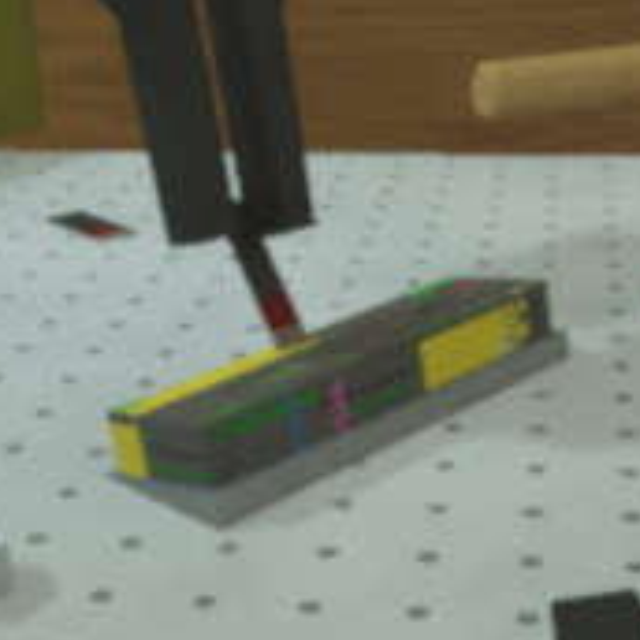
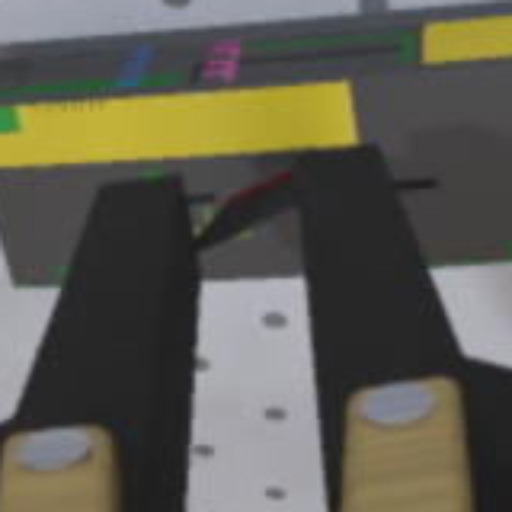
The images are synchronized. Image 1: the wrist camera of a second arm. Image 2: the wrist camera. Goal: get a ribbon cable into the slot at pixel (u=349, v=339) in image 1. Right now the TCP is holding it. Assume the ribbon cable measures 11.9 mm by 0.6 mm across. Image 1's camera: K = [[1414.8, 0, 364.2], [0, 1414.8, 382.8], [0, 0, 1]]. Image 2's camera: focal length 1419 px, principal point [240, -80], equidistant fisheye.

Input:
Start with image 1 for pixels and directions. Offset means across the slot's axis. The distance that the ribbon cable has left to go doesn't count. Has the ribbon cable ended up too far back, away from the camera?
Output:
No
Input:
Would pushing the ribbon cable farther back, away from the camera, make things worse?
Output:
No
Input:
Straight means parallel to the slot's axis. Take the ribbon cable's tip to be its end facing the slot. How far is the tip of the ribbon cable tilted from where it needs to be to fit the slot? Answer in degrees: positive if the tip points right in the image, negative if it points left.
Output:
+14°
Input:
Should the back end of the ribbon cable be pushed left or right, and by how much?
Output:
Right, 14°
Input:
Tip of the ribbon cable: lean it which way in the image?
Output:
Left
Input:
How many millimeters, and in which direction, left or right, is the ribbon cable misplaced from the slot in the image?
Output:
10.5 mm, left
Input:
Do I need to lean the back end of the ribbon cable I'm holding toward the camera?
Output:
Yes.
